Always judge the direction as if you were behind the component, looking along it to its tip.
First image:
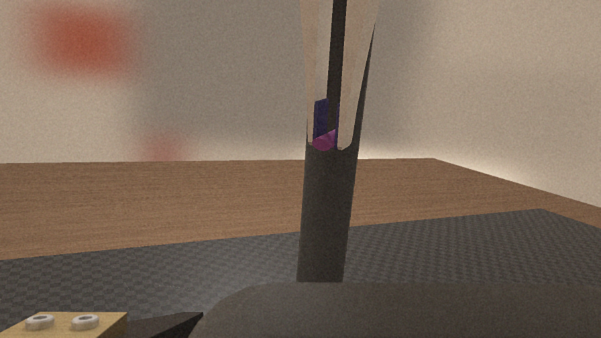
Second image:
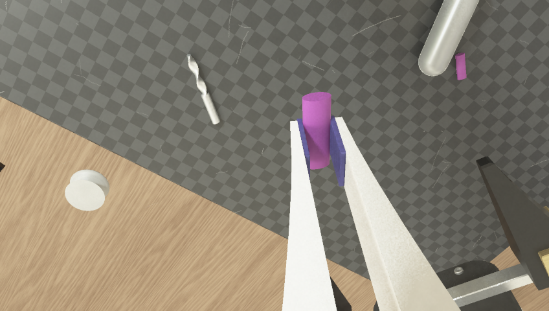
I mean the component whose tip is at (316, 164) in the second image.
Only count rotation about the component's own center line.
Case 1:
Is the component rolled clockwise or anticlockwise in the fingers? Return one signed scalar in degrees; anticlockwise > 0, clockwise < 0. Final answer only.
+7
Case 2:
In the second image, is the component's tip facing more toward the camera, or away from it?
away
